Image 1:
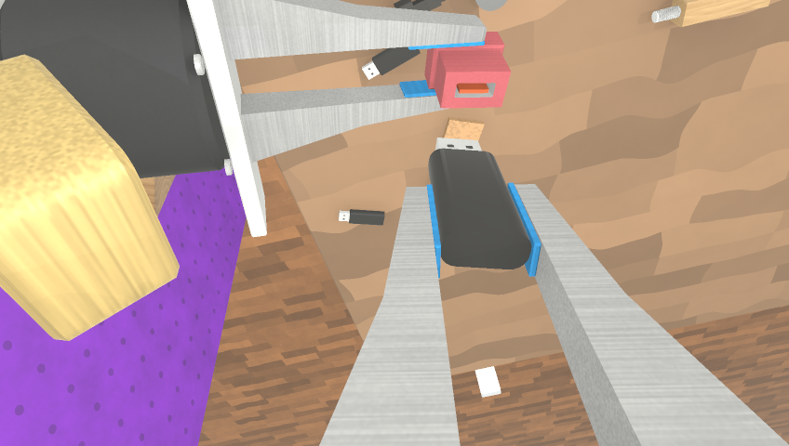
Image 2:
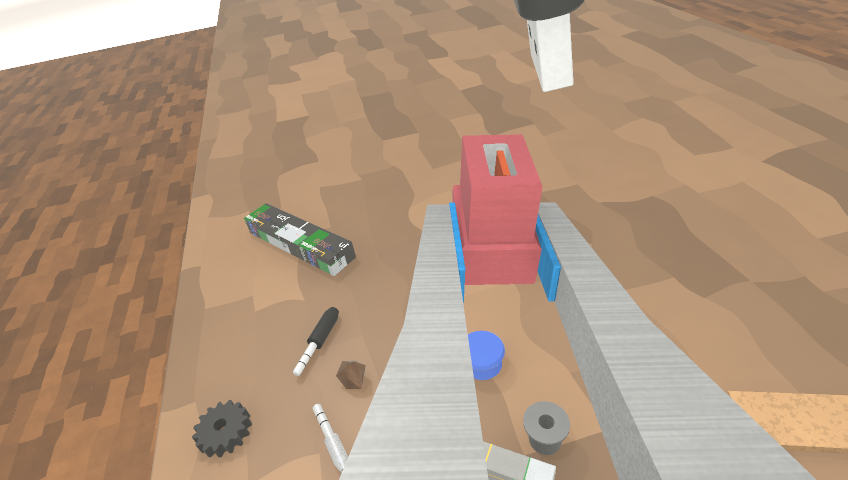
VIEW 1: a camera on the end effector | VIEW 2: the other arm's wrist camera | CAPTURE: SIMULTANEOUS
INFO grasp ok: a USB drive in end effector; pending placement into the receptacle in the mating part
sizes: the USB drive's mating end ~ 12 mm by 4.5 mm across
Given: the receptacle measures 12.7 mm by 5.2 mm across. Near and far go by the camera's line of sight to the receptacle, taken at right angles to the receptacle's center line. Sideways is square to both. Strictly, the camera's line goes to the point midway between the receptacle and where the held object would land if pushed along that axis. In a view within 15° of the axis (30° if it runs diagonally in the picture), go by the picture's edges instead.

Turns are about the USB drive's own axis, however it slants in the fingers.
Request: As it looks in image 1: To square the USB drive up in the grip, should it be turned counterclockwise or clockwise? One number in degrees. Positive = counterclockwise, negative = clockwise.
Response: 6
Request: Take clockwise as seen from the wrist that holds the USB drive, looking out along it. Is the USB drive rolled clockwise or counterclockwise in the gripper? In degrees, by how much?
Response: clockwise, 6 degrees
